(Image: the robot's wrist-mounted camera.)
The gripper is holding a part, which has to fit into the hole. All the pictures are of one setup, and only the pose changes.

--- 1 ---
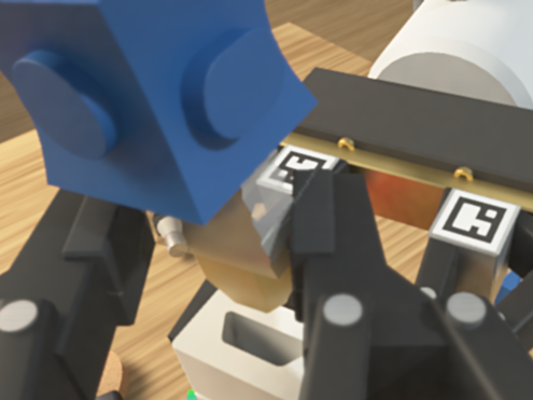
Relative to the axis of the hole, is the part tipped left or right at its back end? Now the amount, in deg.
6° left
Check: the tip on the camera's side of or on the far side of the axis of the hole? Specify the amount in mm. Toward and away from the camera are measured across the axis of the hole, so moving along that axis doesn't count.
2 mm to the far side
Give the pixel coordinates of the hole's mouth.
(260, 340)
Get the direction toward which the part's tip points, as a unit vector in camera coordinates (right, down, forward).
[0.20, 0.70, 0.68]

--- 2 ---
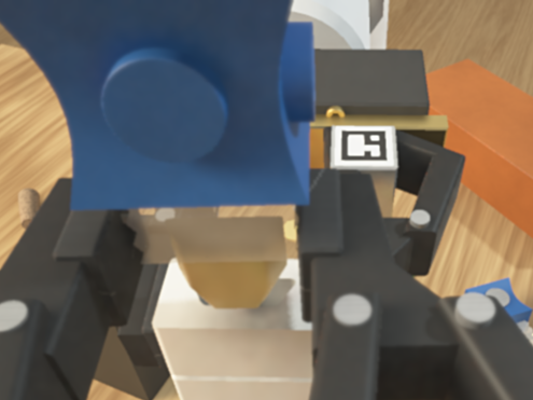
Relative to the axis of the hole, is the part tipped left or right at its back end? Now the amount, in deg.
1° left
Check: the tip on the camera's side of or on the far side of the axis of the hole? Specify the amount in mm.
4 mm to the camera's side
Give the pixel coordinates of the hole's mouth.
(241, 291)
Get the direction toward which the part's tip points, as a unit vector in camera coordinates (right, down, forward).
[0.01, 0.70, 0.71]

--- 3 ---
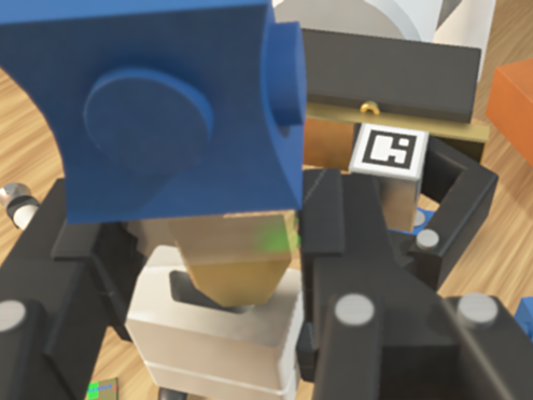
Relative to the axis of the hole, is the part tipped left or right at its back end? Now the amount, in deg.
3° left
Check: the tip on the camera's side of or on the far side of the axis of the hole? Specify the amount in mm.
3 mm to the camera's side
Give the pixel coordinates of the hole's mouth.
(213, 292)
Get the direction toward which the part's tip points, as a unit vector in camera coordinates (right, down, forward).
[0.07, 0.66, 0.74]
